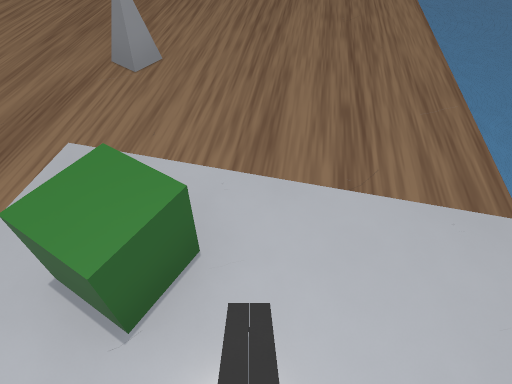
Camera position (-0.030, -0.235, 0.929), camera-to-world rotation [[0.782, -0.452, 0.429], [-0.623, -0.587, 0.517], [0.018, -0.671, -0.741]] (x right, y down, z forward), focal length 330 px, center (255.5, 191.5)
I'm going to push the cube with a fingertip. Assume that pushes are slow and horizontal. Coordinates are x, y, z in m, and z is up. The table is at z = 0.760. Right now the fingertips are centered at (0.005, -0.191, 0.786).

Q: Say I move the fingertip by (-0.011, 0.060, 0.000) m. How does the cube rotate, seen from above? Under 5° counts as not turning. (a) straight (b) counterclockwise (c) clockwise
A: b
